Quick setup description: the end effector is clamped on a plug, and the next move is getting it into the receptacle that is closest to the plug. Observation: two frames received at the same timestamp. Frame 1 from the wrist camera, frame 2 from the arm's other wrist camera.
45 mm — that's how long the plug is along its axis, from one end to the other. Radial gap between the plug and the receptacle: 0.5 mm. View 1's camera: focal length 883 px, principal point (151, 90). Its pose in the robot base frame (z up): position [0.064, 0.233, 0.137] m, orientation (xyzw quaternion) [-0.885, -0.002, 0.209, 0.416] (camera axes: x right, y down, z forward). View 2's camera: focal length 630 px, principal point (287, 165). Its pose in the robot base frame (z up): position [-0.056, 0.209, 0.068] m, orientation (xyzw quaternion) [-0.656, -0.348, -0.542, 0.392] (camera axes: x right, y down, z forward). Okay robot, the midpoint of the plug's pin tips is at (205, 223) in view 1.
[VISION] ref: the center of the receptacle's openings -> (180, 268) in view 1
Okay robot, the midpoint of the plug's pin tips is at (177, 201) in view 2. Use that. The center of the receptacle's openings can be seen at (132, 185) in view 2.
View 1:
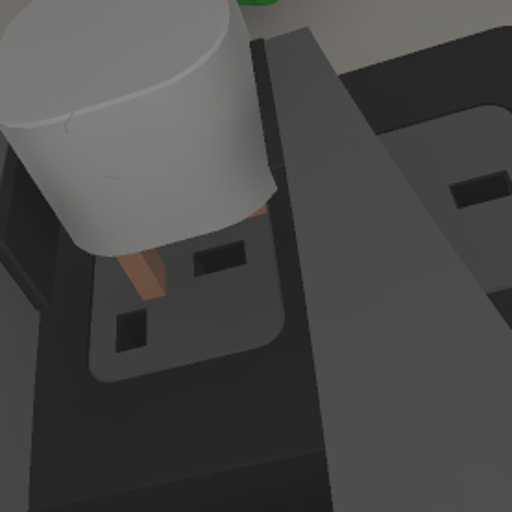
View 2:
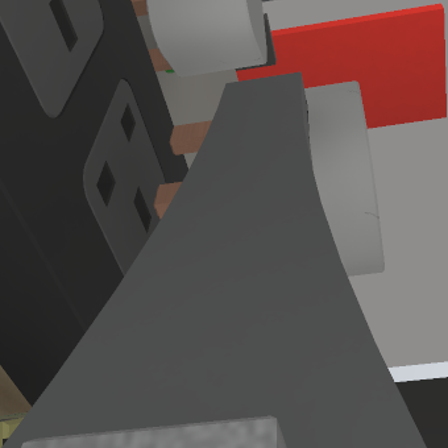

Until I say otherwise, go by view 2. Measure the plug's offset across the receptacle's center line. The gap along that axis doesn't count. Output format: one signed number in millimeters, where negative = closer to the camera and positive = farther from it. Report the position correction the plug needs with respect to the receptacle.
-5.9
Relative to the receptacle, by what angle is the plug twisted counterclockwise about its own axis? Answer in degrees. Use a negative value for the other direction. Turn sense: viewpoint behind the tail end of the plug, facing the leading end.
0
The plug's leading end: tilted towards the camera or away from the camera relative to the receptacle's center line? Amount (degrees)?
0°
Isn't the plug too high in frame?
No
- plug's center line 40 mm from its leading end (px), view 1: (117, 51)
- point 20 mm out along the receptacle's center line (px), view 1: (139, 195)
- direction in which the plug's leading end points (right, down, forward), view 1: [0.37, 0.74, 0.57]
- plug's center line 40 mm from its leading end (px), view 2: (350, 178)
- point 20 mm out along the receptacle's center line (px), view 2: (220, 172)
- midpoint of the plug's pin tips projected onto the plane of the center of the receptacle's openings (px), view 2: (144, 206)
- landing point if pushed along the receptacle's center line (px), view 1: (219, 251)
